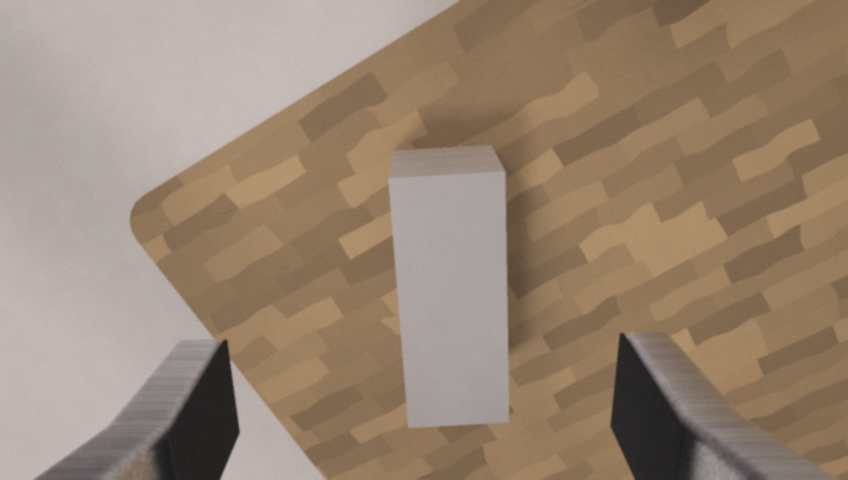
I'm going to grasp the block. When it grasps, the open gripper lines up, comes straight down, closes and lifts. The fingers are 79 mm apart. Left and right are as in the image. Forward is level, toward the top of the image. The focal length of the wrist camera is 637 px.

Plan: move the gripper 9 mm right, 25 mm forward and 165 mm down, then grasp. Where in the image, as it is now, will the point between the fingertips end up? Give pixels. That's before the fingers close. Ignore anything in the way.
(442, 125)

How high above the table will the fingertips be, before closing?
11 mm

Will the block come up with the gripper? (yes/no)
no
